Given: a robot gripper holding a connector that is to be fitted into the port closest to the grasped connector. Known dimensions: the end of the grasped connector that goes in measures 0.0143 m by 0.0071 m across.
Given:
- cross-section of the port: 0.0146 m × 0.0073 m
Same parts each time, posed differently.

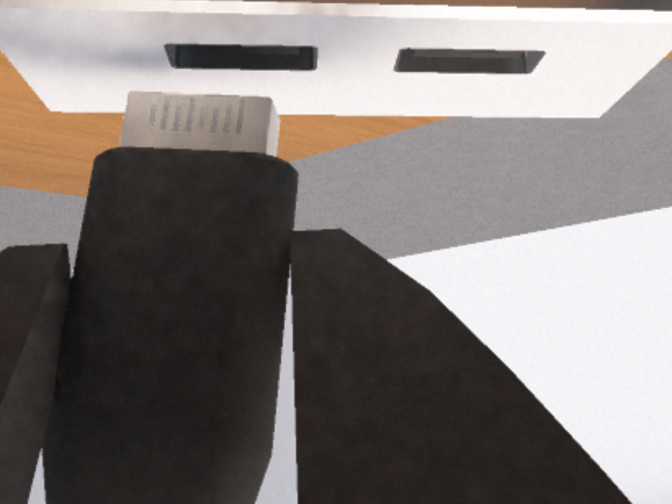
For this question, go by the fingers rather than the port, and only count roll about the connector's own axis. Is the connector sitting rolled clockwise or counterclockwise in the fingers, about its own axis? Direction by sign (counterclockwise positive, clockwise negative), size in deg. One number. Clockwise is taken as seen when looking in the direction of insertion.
6

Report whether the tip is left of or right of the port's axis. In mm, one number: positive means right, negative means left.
-3

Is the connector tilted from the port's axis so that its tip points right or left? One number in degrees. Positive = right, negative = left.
4

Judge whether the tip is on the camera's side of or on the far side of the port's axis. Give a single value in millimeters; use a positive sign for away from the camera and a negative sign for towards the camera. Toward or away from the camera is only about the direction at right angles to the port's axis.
1

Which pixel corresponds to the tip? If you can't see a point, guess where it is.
x=206, y=105

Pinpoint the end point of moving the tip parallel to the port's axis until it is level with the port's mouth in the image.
x=209, y=59

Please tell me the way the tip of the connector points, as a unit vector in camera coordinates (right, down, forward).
[0.05, -0.90, 0.42]

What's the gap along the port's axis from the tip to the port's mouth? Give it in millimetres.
5 mm

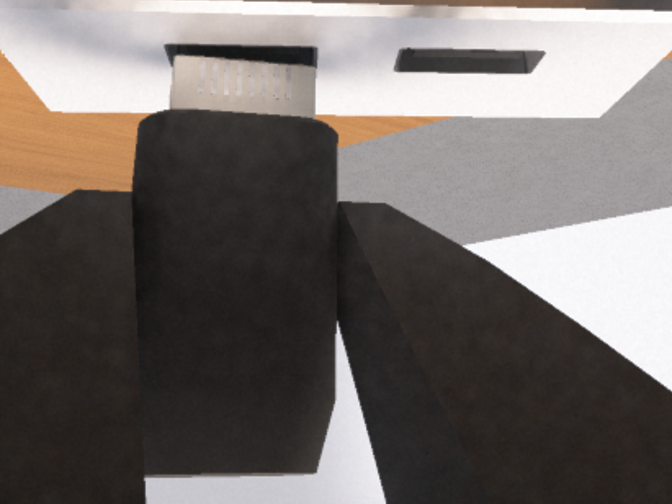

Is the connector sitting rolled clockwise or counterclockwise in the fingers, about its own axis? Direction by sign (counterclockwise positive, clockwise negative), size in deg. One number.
4

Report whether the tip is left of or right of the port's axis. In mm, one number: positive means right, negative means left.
0

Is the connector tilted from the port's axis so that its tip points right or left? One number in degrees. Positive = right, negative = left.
1

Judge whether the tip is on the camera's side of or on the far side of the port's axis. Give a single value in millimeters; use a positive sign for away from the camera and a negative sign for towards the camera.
2

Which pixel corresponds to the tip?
x=242, y=72

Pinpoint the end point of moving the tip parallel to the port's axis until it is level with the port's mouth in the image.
x=243, y=63

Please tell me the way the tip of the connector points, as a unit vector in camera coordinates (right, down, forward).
[-0.02, -0.90, 0.44]

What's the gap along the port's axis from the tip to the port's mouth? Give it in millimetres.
1 mm

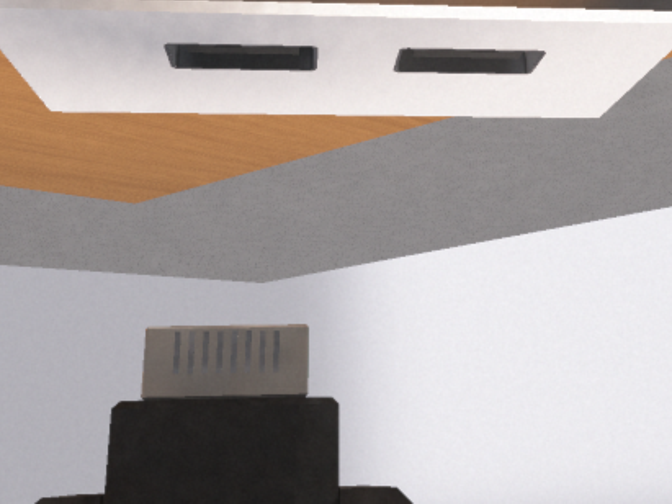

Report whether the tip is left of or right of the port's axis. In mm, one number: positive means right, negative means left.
0

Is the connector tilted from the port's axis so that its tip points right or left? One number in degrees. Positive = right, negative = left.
0

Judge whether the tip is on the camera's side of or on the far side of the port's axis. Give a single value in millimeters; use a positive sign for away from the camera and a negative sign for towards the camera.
-2

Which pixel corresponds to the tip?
x=230, y=327

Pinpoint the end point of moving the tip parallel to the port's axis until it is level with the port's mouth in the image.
x=242, y=52

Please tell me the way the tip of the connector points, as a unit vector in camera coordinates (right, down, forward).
[-0.02, -0.93, 0.36]

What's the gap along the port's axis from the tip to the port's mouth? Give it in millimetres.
27 mm

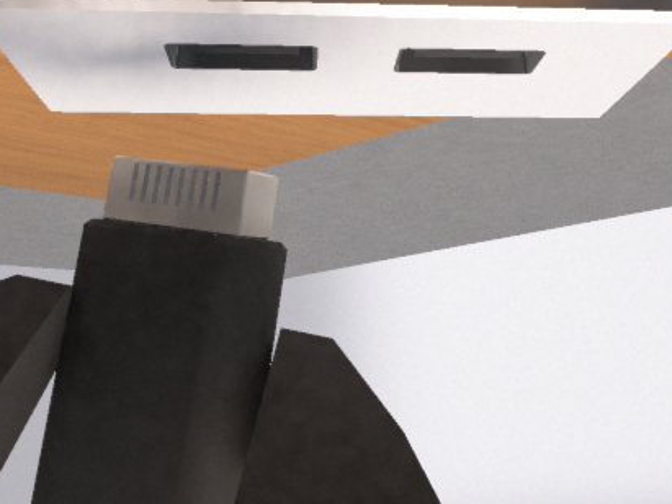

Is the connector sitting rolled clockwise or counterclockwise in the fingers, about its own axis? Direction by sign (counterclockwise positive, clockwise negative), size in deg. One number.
21

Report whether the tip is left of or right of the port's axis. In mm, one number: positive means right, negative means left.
-4

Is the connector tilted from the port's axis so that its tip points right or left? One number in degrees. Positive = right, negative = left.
6

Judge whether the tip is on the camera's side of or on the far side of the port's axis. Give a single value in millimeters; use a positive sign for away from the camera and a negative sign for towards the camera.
-2

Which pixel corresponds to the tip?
x=197, y=165

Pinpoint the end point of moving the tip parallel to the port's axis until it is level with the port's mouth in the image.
x=204, y=48

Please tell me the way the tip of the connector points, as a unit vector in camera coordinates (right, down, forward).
[0.12, -0.97, 0.21]

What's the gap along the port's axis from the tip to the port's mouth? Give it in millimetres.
12 mm

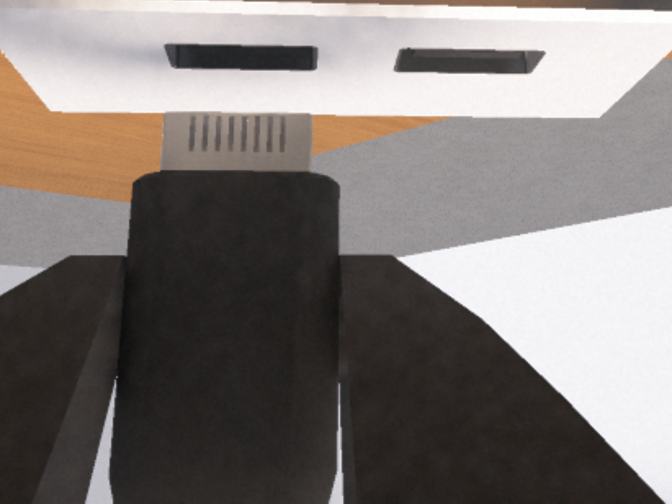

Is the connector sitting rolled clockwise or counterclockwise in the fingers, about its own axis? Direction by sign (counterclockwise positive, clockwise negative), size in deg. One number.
0

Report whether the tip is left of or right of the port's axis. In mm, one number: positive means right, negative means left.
0

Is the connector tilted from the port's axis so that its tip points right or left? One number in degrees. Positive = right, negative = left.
0

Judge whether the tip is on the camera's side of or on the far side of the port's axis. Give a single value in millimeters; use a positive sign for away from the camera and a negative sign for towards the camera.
0

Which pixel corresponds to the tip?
x=240, y=120

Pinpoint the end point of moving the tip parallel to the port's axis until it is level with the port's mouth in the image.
x=243, y=57

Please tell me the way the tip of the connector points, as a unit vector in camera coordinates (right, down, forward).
[-0.02, -0.93, 0.36]

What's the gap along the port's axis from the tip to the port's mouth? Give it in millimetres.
7 mm
